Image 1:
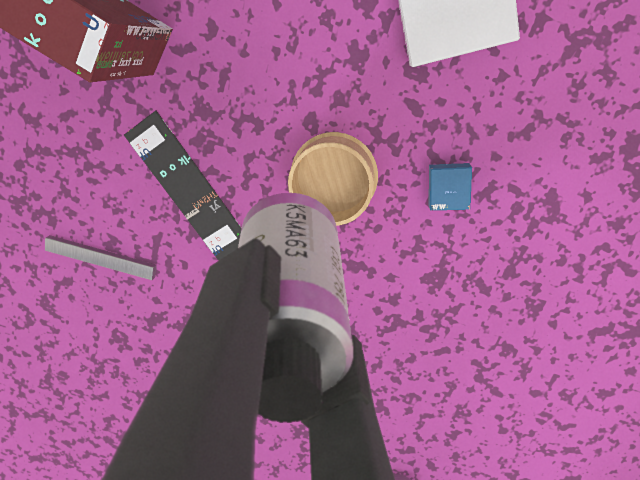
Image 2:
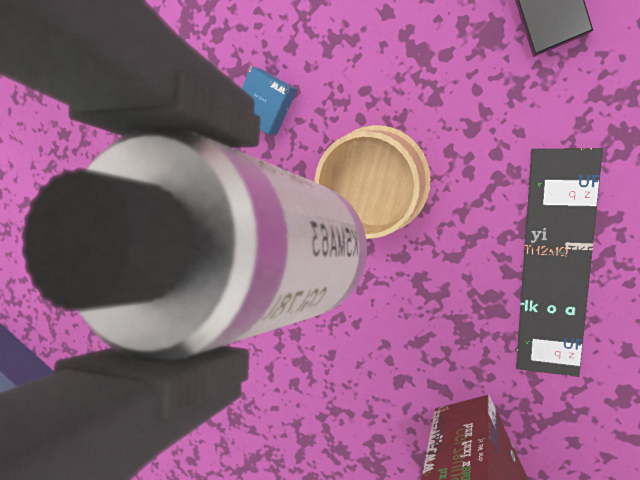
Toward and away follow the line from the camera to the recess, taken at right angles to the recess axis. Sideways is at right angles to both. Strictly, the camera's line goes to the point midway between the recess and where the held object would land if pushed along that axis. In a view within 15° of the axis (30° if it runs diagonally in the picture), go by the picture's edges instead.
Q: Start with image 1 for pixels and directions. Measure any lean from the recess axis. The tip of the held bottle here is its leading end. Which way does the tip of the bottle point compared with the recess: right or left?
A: Left

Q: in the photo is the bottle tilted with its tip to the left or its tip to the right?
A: left

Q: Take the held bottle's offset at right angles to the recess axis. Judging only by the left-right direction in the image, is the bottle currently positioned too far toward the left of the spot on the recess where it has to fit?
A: Yes

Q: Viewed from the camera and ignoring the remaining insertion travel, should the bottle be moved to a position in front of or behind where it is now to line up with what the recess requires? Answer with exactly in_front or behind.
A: behind

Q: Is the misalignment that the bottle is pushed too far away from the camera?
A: No

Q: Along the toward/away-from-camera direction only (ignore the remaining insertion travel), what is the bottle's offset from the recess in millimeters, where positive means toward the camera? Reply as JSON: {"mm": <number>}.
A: {"mm": 1}

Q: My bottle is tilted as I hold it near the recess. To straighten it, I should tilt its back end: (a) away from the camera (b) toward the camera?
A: b

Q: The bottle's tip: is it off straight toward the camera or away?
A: Toward, by 7.1°.

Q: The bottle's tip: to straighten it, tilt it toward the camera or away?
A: Away, by 7.1°.
